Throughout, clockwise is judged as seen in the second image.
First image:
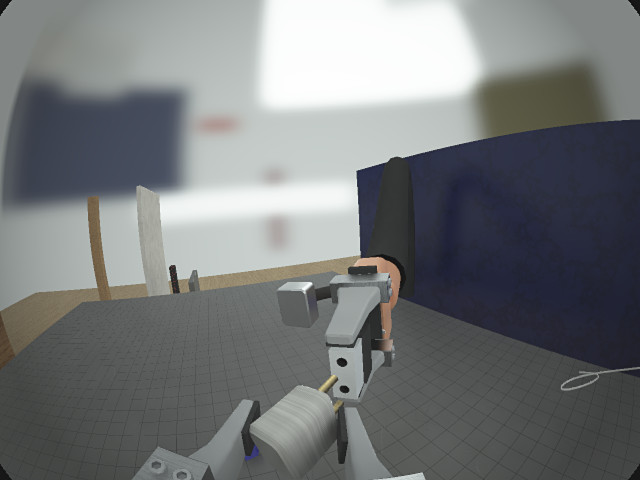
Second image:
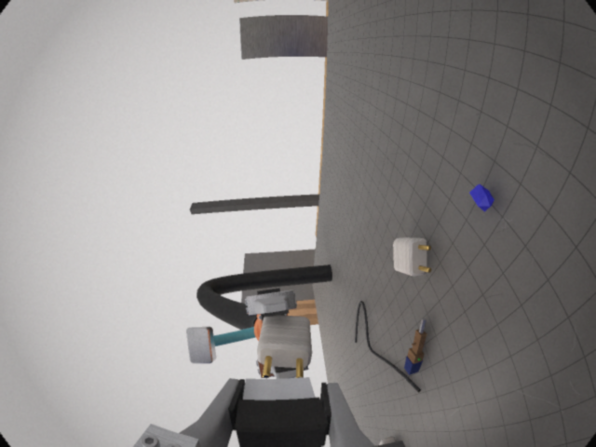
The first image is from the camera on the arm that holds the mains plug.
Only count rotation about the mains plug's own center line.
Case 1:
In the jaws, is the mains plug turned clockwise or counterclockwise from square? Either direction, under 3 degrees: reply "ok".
clockwise
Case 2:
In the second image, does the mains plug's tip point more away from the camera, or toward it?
toward
